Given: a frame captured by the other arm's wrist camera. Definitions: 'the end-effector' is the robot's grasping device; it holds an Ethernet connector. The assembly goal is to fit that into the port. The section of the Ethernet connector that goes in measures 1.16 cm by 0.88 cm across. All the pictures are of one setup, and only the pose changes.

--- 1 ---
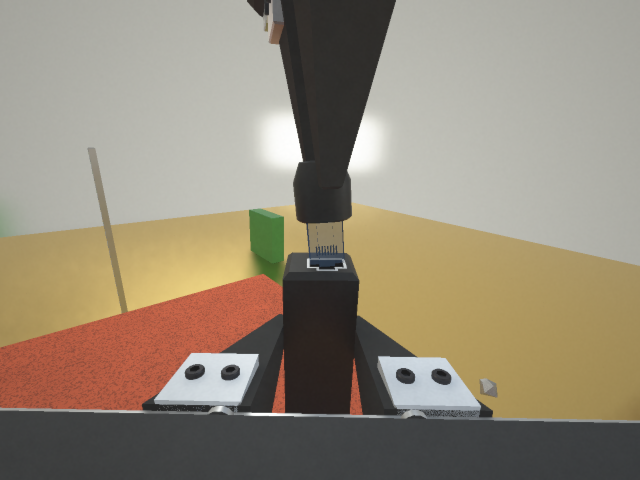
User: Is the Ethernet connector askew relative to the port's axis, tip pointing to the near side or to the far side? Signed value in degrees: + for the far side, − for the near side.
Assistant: +2

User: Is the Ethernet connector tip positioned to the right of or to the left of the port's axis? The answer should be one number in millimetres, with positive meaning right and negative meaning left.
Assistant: +0.2
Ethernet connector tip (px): (327, 260)
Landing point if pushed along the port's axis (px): (326, 268)

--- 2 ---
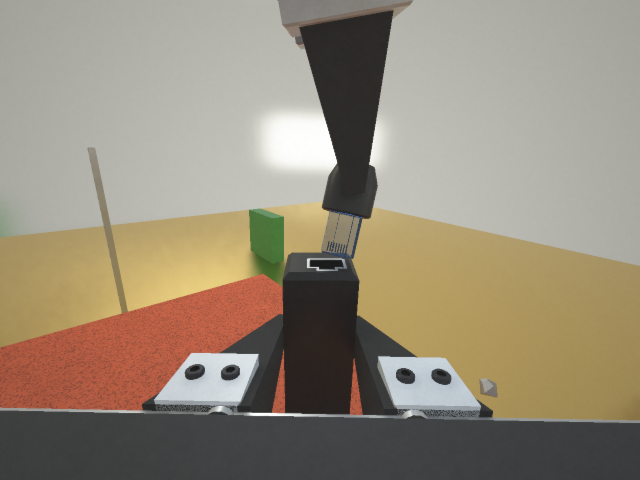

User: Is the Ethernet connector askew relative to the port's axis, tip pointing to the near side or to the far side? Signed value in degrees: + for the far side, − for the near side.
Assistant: -16

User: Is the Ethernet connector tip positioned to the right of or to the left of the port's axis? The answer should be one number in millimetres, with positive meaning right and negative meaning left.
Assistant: +3.6
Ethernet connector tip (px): (336, 254)
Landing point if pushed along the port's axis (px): (336, 262)
